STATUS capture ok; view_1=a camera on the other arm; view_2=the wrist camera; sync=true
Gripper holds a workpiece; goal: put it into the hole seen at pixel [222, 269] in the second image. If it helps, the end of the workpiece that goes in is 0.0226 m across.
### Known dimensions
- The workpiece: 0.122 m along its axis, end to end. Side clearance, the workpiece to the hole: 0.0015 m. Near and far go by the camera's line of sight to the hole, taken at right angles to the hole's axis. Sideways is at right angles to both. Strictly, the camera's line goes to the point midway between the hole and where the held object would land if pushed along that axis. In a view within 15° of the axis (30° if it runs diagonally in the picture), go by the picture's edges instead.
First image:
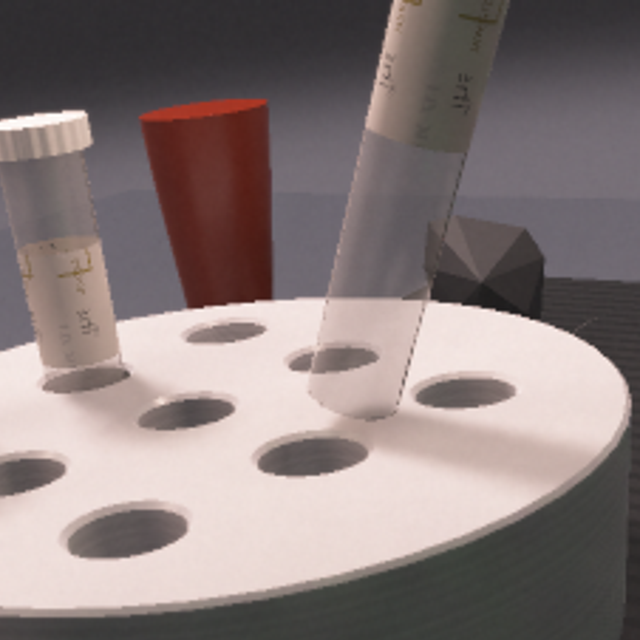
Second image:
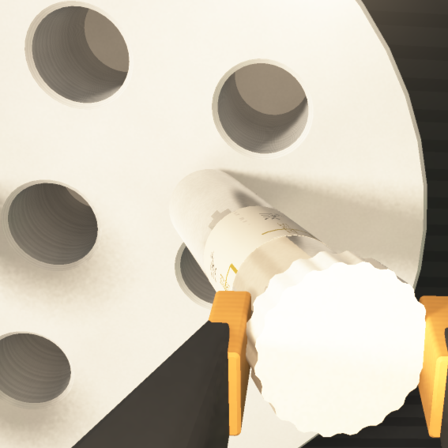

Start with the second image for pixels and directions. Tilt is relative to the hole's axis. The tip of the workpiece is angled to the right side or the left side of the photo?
It is angled to the left side.

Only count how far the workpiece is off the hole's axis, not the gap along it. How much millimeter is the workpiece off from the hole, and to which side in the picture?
9 mm to the left

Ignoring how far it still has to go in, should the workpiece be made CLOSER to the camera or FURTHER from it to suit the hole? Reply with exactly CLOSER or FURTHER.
FURTHER

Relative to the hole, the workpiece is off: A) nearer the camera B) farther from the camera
A

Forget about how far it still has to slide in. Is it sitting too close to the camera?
Yes

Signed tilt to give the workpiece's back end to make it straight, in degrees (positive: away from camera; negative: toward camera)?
+13.1°

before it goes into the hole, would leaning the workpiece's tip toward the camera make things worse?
no

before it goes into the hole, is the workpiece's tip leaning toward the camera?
no
